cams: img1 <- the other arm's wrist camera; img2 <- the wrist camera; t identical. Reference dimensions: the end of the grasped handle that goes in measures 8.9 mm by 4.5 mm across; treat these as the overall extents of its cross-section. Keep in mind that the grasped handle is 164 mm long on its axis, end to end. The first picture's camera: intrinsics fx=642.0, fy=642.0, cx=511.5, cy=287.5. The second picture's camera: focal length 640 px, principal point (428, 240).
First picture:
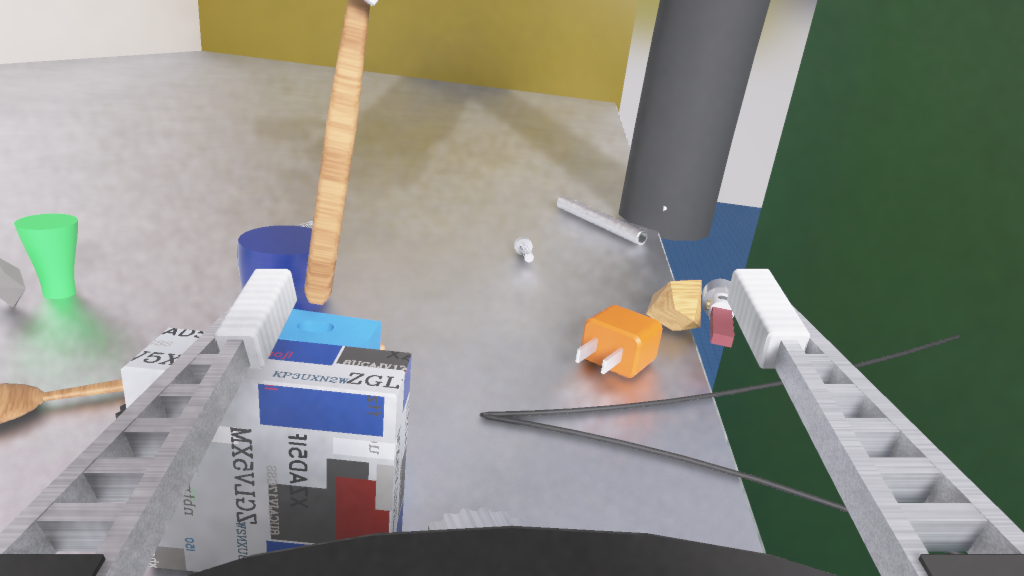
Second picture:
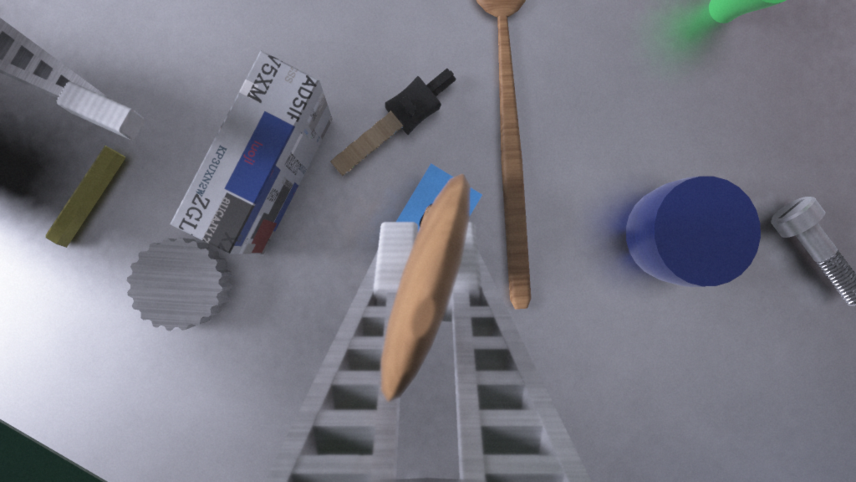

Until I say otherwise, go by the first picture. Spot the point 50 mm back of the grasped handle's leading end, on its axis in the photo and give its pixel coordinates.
(336, 160)

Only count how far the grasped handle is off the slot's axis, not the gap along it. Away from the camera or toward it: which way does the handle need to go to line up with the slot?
away

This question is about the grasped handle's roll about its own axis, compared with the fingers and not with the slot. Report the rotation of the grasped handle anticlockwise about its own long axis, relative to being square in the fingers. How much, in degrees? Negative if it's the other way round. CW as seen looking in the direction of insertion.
-19

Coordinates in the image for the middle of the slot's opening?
(315, 326)

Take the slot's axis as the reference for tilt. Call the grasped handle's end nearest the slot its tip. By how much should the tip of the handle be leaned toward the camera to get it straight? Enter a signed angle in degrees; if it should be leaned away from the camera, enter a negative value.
4°

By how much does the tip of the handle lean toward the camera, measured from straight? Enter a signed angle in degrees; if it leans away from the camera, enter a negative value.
-4°

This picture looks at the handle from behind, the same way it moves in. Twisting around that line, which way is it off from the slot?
Counterclockwise.

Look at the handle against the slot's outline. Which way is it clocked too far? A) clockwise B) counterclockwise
B

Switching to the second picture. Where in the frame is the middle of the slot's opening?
(433, 218)

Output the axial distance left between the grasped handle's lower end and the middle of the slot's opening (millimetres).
10.3 mm

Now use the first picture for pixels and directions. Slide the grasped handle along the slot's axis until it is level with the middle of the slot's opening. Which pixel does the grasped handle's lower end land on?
(316, 329)

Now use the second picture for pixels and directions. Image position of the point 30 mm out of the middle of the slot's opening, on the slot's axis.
(441, 213)

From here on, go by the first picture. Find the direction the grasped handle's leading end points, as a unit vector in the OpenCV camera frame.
[-0.25, 0.88, 0.40]

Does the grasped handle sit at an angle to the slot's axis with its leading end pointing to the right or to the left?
left

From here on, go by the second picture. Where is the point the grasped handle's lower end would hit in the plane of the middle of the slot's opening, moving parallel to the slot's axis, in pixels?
(427, 218)

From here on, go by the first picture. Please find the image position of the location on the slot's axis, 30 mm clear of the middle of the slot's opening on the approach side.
(314, 245)

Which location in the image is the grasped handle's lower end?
(316, 302)

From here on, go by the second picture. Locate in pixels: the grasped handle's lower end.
(430, 217)

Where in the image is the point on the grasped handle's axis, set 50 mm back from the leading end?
(429, 227)
